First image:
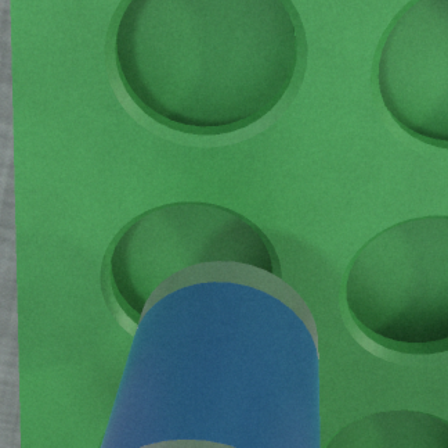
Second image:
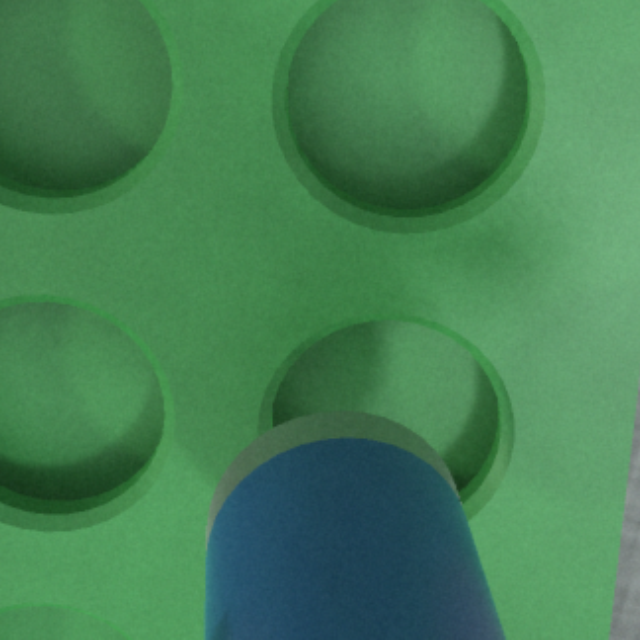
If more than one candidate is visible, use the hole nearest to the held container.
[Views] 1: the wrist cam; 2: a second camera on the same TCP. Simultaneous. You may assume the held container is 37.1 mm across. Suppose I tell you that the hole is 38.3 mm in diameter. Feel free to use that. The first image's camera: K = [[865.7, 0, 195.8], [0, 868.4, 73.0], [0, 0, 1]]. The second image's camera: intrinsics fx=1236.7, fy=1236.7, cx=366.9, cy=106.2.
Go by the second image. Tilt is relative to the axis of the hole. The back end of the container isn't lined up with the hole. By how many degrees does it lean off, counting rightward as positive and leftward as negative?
+6°
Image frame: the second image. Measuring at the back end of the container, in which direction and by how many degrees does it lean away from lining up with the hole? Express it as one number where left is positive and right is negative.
-6°
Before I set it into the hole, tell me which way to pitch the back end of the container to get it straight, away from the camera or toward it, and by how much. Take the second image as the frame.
Toward the camera by 2°
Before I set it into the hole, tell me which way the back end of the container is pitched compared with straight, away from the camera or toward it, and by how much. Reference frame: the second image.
Away from the camera by 2°
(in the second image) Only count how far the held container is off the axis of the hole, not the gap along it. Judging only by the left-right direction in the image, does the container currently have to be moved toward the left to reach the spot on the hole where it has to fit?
No
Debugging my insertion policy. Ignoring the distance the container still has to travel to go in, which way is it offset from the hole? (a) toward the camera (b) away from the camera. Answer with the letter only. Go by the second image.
b
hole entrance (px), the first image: (190, 280)
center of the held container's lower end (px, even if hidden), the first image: (228, 333)
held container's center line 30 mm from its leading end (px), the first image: (213, 438)
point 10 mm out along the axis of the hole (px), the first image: (190, 307)
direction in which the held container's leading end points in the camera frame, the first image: [0.12, -0.34, 0.93]
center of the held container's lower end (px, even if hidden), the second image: (333, 517)
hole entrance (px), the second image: (386, 433)
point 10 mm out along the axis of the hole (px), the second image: (387, 464)
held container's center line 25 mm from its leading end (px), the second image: (350, 630)
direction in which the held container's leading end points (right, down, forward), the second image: [-0.11, -0.26, 0.96]
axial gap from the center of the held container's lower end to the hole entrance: 21.3 mm
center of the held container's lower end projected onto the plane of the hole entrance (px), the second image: (336, 446)
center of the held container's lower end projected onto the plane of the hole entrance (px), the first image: (226, 273)
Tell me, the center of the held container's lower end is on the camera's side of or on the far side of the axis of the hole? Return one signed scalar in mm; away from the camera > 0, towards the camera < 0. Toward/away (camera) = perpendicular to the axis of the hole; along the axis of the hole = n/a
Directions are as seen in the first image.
-2.1
